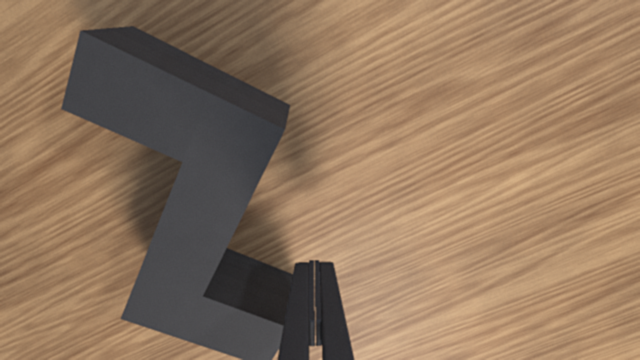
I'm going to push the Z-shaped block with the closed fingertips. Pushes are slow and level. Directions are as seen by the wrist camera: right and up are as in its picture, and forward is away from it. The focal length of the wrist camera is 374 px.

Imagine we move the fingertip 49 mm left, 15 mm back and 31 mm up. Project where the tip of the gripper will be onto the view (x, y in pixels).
(173, 192)

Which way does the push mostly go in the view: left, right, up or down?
left

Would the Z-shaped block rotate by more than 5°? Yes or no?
Yes

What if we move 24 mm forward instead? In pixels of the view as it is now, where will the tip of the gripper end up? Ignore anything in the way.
(315, 258)

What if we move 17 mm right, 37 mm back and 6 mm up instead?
(371, 282)

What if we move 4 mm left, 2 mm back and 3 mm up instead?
(304, 264)
